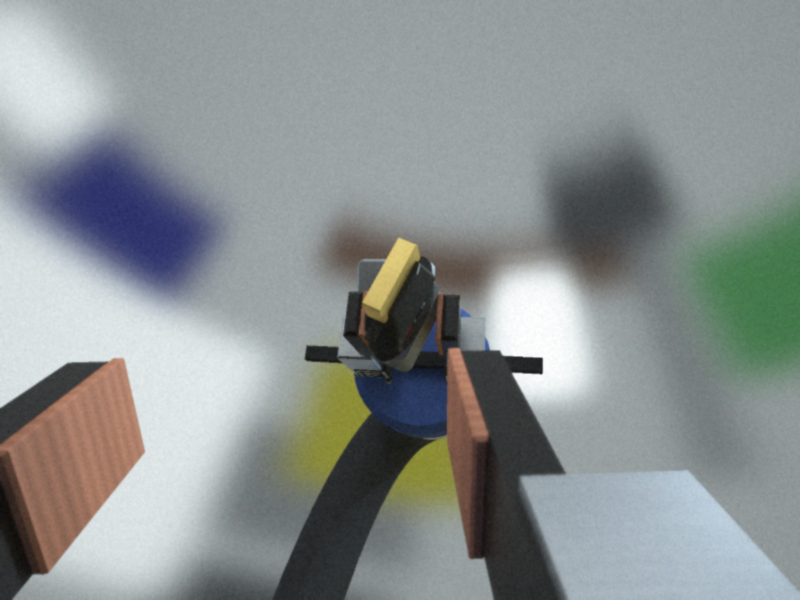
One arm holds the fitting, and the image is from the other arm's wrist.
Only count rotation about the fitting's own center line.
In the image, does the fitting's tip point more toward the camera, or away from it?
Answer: Toward
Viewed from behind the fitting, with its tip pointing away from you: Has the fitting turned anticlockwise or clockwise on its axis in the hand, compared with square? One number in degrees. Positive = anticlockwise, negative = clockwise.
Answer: 22
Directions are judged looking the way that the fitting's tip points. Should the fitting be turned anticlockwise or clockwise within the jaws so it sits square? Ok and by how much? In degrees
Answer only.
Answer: Clockwise, 22°
